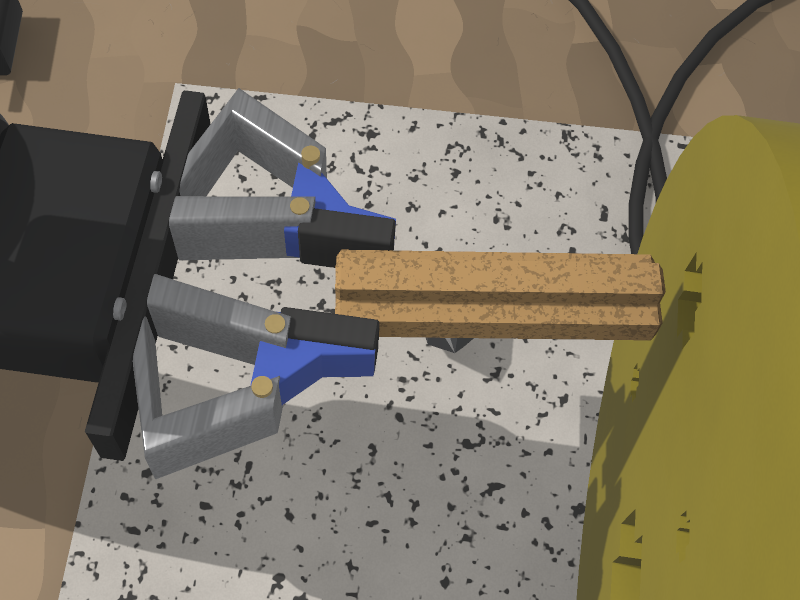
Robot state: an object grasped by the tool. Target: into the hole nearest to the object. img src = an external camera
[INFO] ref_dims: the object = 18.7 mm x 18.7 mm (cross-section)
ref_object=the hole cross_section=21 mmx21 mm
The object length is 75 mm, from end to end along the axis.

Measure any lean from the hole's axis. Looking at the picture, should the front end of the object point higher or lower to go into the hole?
lower
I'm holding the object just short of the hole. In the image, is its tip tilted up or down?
Up
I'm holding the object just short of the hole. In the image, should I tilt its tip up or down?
Down
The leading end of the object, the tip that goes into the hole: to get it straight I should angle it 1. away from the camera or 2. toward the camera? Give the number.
2
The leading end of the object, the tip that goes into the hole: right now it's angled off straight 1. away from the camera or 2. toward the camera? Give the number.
1
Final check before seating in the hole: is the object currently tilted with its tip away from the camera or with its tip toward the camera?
It is tilted with its tip 4° away from the camera.
